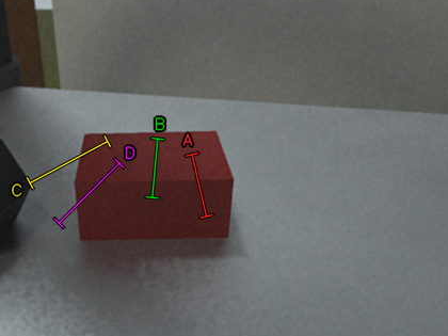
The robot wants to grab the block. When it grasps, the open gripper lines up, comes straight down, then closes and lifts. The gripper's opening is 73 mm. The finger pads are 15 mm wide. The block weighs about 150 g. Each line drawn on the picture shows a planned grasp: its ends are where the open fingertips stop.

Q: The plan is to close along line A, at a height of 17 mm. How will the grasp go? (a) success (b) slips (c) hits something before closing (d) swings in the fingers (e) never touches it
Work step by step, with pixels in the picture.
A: Open fingertips: [192, 154] and [206, 216]
Way in: clear.
The fingers overlap it by 17 mm from their tips.
Width at the pads: 61 mm
Once gripped, the pads press on it head-on.
Weight: about 150 g
Center of mass: [152, 182], 26 mm horizontally from the middle of where it's gripped
The pads can hold that.
Answer: a
